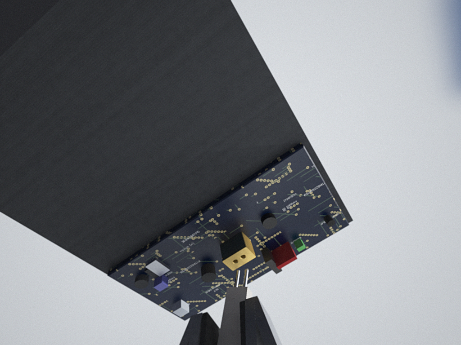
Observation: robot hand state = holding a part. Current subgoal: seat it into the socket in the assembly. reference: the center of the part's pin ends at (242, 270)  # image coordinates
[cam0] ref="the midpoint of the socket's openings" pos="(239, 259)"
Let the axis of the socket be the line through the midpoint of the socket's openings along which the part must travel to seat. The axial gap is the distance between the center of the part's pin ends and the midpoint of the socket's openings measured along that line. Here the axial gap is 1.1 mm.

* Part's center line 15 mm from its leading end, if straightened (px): (251, 307)
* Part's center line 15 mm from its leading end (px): (236, 312)
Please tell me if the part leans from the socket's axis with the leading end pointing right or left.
Right
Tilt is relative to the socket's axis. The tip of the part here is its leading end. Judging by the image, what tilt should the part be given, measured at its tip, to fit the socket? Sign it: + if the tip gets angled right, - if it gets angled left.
-21°
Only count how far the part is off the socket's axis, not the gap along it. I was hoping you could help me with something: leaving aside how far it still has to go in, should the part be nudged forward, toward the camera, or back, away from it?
forward
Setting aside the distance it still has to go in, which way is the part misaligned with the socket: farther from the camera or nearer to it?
Farther
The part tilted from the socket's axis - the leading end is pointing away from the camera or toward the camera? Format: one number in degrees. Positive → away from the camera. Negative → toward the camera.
-8
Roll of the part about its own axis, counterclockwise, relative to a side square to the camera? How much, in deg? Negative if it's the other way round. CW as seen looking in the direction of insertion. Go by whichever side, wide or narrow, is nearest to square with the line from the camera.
+27
